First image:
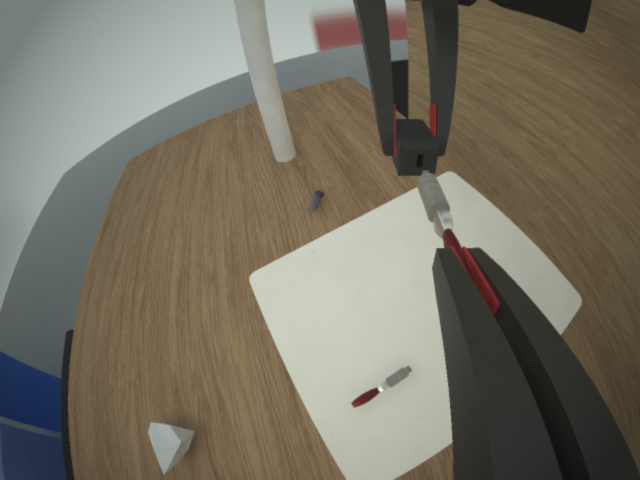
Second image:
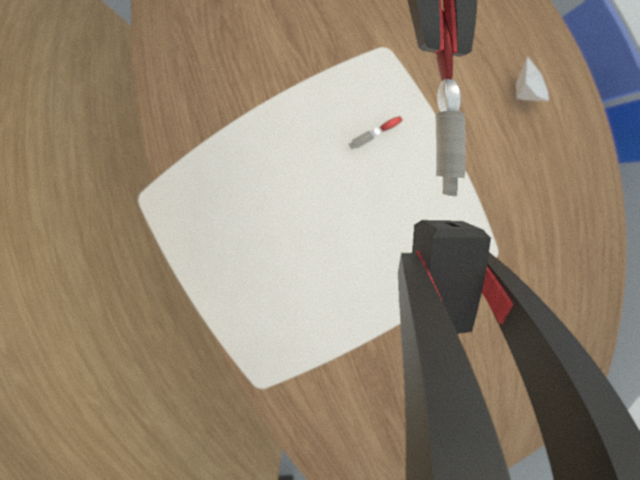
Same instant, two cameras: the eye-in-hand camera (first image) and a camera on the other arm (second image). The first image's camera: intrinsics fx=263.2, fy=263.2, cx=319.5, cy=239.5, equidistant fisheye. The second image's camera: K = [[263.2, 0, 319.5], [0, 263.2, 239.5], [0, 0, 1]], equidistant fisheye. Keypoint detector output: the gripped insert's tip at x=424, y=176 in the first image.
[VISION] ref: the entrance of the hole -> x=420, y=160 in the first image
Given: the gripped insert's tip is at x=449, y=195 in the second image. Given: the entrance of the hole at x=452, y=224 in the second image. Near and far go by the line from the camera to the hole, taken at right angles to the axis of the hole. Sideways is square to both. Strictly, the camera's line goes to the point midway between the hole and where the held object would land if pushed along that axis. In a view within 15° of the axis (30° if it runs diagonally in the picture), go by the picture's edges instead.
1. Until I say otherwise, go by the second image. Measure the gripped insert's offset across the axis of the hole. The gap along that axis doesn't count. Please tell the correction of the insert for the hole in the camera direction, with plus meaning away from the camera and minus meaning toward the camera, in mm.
-3.2 mm

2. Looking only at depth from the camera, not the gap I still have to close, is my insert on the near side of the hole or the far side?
It's on the far side.

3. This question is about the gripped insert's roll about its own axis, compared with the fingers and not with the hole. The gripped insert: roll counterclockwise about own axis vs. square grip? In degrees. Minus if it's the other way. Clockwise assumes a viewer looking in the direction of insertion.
0

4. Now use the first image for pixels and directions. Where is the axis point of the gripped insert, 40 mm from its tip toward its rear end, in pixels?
x=444, y=226

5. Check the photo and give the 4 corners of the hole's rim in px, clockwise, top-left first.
x=417, y=154, x=423, y=154, x=422, y=167, x=416, y=167

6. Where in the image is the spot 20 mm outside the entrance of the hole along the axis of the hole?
x=428, y=180

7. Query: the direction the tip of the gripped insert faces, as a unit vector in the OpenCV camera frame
[0.06, -0.73, 0.68]

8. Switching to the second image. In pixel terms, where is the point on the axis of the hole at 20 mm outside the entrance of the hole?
x=454, y=170

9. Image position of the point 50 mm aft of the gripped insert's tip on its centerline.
x=446, y=69

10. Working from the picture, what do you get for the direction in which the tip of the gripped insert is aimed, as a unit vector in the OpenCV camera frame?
[0.01, 0.97, 0.24]

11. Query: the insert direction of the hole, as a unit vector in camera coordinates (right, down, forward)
[0.01, 0.97, 0.24]

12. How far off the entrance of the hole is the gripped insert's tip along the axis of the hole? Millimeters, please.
10.5 mm

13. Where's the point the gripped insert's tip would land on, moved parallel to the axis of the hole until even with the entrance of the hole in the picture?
x=447, y=222

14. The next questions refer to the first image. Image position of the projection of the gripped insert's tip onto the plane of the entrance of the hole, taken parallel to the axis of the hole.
x=419, y=166
